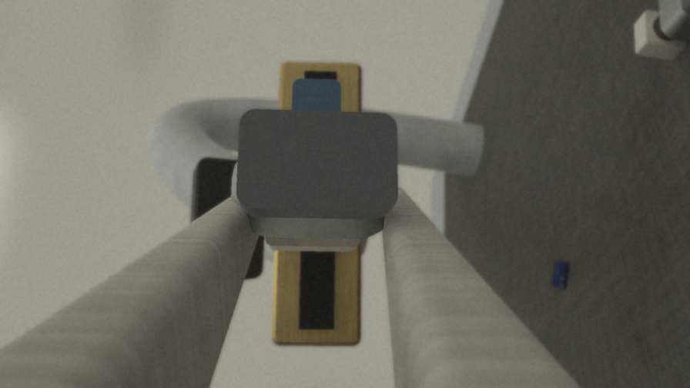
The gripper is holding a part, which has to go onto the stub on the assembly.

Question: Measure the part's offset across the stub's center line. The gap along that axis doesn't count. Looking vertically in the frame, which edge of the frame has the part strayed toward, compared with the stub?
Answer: The bottom edge

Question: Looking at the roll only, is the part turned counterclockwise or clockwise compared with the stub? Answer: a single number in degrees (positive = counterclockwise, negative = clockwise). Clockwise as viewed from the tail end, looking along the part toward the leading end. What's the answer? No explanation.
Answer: 0

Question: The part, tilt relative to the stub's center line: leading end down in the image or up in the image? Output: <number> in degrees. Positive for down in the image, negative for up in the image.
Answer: 0

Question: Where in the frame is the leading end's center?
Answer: (312, 207)

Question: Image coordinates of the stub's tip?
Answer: (316, 102)

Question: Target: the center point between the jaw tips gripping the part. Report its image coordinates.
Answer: (323, 198)

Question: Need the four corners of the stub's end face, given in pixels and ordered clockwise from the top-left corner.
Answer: (292, 78), (341, 79), (340, 126), (291, 125)

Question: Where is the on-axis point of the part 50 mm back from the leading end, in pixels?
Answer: (318, 162)

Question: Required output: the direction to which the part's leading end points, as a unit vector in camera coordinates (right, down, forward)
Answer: [-0.07, 0.19, 0.98]

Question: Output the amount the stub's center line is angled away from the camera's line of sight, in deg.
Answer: 20°

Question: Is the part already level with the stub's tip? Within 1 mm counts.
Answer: Yes

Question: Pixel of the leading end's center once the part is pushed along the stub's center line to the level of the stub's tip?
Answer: (312, 208)

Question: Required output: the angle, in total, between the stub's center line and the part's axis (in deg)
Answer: 2°
